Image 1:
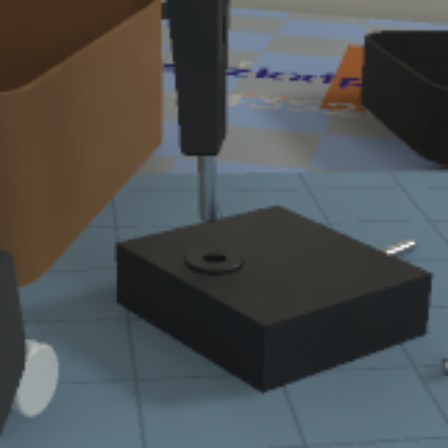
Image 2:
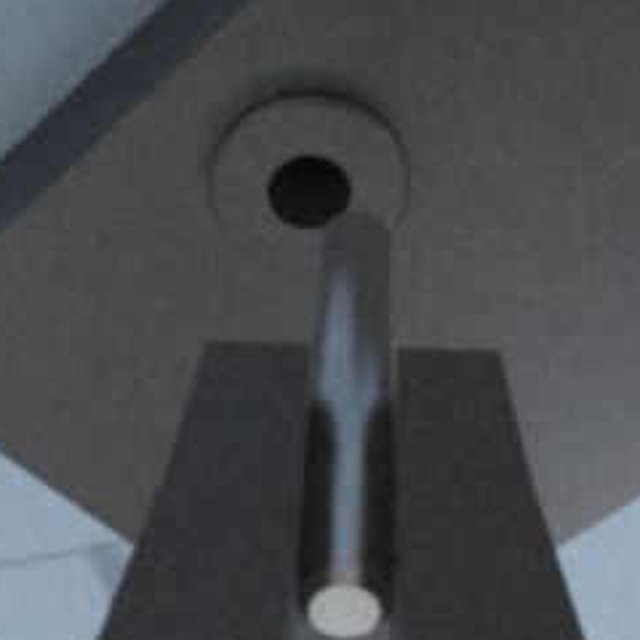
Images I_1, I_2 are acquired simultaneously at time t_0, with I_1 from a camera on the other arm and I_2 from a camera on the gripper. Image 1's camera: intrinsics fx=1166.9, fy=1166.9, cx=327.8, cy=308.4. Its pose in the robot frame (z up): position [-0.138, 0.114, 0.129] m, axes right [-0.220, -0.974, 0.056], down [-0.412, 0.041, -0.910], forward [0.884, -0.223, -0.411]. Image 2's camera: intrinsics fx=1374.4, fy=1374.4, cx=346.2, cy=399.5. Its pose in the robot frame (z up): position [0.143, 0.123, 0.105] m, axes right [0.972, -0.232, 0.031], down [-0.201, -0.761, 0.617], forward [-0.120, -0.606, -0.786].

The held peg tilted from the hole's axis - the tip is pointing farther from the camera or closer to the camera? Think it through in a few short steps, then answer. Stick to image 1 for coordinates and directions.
Tip at (208, 220)
10 mm back along its center line: (207, 182)
If it were straight, that would be at (209, 181)
The difference has a component of 0.6 px closer to the camera
At about 1.28 px/mm, that's 0.6 / 1.28 = 0.5 mm
Its tail end leans asin(0.5 / 10) = 3° that way, so its tip points farther from the camera
Final answer: farther
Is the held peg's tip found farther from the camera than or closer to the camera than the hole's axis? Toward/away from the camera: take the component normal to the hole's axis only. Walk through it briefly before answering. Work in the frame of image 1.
Image 1: tip at (208, 220), hole at (214, 258)
Image 2: tip at (356, 237), hole at (309, 192)
Let g be the gap along the axis, d the offset away from image 1's camera, and s the offset to the right in image 1
s ≈ -1.5 mm
In image 1 it looks 9.6 mm out along the axis: 0.93 g + 0.37 d = 9.6
In image 2 it looks 3.0 mm across the axis (right is positive): 1.0 d + 0.1 s = 3.0
Solving: g = 9.1 mm, d = 3.2 mm
Final answer: farther
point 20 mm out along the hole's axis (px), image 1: (215, 182)
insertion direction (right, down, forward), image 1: [-0.06, 0.91, 0.41]
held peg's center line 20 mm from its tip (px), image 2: (350, 422)
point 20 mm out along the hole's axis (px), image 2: (312, 360)
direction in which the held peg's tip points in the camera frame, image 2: [0.02, -0.59, 0.81]
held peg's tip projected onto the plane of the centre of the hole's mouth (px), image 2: (351, 169)
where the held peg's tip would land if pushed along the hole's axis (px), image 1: (208, 253)
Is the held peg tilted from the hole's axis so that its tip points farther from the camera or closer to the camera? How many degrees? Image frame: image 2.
2° farther
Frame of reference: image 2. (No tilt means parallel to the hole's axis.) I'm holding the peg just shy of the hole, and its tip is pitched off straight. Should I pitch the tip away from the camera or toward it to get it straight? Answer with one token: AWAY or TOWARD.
TOWARD
